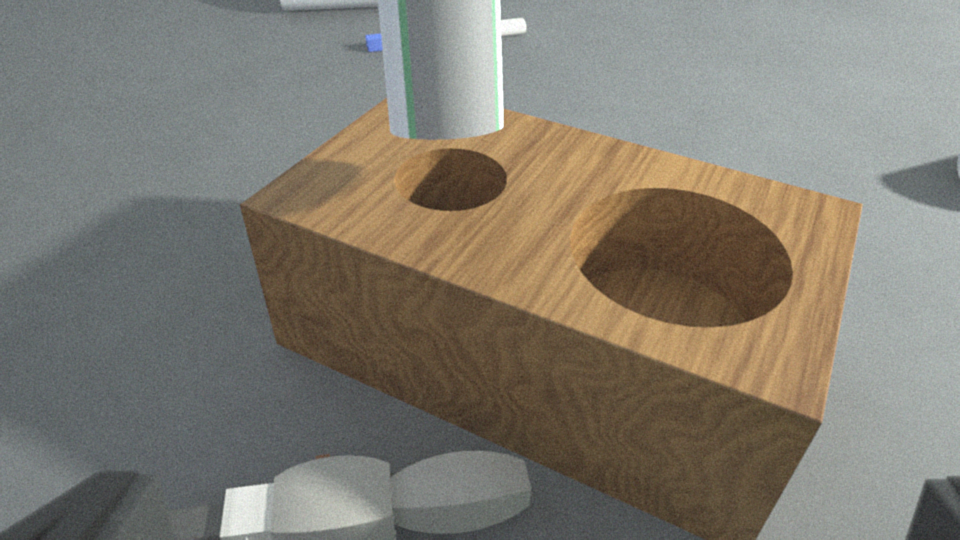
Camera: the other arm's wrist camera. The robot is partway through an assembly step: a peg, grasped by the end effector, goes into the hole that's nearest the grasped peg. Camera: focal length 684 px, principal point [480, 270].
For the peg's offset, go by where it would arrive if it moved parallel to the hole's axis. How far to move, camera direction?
5.2 mm away from the camera.
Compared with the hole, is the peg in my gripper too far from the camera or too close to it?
It's too close to the camera.
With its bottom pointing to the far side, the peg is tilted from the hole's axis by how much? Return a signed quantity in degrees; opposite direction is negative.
-18
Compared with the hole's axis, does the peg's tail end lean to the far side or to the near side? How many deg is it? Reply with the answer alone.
Far side, 18 degrees
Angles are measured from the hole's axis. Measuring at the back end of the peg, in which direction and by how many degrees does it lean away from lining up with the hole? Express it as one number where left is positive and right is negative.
+2°
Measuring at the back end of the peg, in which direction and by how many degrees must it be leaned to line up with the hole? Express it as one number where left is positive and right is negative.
-2°
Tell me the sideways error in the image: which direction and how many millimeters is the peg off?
Left, 0.8 mm
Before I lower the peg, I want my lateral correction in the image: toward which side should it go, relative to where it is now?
The right.
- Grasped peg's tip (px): [446, 127]
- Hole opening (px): [451, 177]
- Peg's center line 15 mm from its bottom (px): [442, 59]
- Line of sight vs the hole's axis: 56 degrees
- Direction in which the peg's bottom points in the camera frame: [0.04, 0.92, 0.39]
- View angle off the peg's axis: 79 degrees
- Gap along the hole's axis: 17.2 mm
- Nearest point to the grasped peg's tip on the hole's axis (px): [450, 116]
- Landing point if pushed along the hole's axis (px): [448, 189]
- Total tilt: 18 degrees
